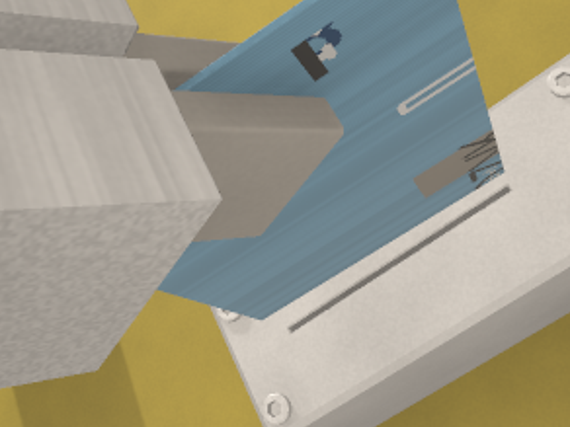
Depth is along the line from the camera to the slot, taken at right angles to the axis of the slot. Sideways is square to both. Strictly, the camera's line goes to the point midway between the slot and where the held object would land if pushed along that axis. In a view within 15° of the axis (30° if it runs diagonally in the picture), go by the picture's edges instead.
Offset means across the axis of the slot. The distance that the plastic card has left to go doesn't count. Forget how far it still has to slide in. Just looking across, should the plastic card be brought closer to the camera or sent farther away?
farther away
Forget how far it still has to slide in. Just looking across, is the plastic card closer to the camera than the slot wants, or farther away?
closer
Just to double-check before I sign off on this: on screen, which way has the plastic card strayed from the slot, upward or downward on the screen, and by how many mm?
Upward, 0.9 mm
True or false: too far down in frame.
False
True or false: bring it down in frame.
True
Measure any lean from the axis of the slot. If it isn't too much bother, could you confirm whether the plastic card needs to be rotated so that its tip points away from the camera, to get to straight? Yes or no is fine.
No
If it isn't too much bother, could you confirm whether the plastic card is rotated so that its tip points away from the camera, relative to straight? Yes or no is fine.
Yes
